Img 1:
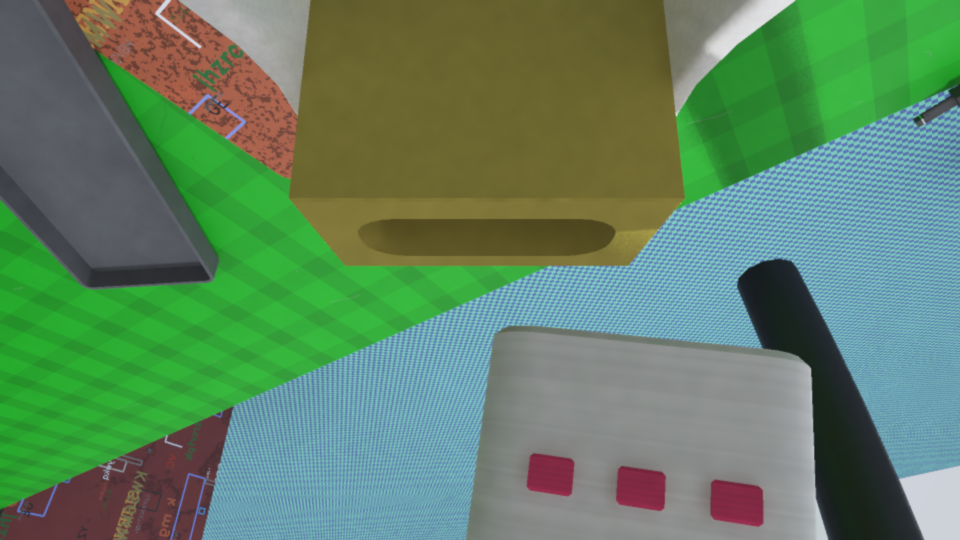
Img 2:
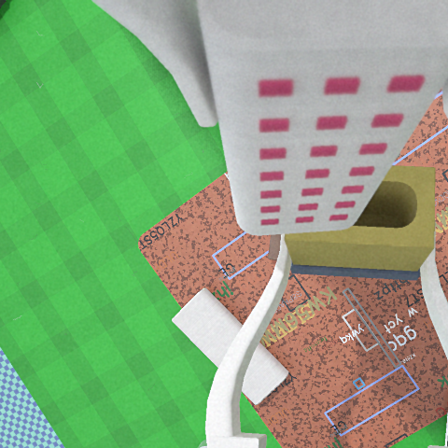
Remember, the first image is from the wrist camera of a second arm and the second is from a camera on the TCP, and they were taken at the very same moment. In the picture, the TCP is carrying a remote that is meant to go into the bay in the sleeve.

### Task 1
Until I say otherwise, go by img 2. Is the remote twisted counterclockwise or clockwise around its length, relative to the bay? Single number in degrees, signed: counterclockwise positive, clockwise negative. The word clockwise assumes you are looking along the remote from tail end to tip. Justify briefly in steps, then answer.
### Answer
Across its tip, its midline runs from (239, 211) to (354, 204)
Matched to the bay, that would run from (239, 202) to (355, 213)
So it's rolled about 9° counterclockwise
Final answer: 9
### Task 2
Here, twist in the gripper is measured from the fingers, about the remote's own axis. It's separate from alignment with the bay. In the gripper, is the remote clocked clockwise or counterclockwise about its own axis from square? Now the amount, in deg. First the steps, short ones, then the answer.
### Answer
Across its tip, its midline runs from (239, 211) to (354, 204)
Square in the fingers, that would run from (238, 207) to (355, 209)
So it's rolled about 5° counterclockwise
Final answer: Counterclockwise, 5 degrees
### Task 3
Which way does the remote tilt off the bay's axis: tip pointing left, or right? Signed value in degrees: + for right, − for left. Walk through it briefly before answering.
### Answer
Tip at (297, 208)
50 mm back along its center line: (312, 142)
If it were straight, that would be at (281, 136)
The difference has a component of 30.2 px right
At about 4.46 px/mm, that's 30.2 / 4.46 = 6.8 mm
Its tail end leans asin(6.8 / 50) = 8° that way, so its tip points left
Final answer: -8
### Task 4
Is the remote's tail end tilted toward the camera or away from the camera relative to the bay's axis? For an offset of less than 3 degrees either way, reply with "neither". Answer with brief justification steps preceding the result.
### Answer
If it were straight, the remote would be seen about 19° from end-on
It's seen about 18° from end-on
Its tail end leans 19 - 18 = 1° toward the camera, so its tip points away from the camera
Final answer: neither
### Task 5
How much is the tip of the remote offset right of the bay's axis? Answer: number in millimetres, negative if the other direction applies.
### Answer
-21.1
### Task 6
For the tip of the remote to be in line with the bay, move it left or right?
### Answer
Right
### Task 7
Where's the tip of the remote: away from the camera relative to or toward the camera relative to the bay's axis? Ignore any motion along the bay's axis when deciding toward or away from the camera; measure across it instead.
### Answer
Toward
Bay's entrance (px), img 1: (486, 239)
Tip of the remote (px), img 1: (641, 348)
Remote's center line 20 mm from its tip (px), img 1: (632, 511)
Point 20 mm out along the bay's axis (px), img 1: (486, 367)
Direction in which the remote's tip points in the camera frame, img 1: [0.14, -0.94, 0.30]
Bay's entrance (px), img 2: (360, 202)
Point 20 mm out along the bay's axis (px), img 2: (363, 181)
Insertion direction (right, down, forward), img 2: [0.02, 0.24, 0.97]
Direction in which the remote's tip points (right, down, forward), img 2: [-0.11, 0.22, 0.97]
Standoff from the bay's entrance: 18.6 mm
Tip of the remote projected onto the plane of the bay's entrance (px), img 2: (301, 225)
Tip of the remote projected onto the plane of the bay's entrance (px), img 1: (630, 216)
